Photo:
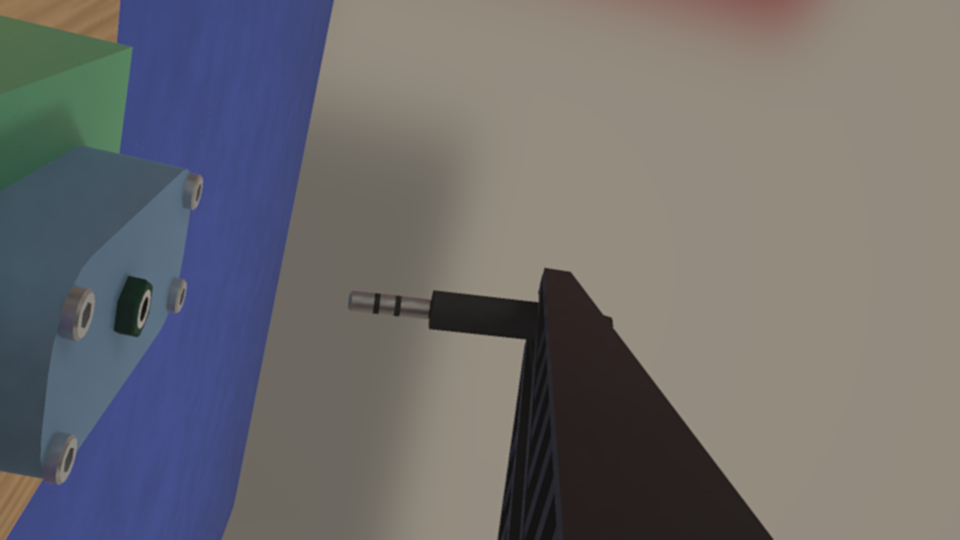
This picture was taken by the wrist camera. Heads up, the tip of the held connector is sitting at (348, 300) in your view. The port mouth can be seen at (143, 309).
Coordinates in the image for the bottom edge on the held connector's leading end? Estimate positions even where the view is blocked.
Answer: (347, 307)
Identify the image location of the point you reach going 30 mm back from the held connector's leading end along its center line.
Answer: (523, 319)
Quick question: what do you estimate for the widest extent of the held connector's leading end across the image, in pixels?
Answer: 15 px
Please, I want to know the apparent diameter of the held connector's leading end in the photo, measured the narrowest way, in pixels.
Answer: 0 px
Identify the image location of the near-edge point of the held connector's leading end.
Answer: (348, 300)
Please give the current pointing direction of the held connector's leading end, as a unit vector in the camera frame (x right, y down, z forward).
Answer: [-0.98, -0.12, -0.14]
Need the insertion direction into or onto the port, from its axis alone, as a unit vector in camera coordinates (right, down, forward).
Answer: [-0.97, -0.21, -0.13]
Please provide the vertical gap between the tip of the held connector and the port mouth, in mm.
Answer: 31.0 mm
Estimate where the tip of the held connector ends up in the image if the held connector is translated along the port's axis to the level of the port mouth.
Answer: (161, 260)
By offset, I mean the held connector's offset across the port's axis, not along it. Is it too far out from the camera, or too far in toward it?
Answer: Too far out from the camera, 4.1 mm.
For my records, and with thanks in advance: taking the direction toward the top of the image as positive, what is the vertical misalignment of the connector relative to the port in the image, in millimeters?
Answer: +8.1 mm
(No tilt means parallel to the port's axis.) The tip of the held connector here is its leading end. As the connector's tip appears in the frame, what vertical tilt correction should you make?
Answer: Tip tilted up
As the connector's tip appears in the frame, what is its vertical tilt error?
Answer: Tip tilted down
